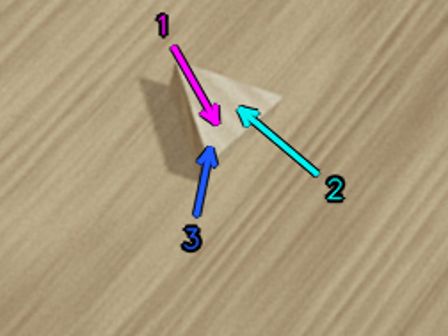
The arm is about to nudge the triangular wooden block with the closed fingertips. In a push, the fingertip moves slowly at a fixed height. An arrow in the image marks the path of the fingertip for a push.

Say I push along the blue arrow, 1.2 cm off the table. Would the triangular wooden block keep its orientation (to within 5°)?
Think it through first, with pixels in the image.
The push goes from [196, 214] to [210, 149].
In the image, it goes mostly up.
The center of mass is at [217, 117].
The push's line passes through the center of mass.
Pushing up, through the center of mass, slides it with almost no turn.
Answer: Yes
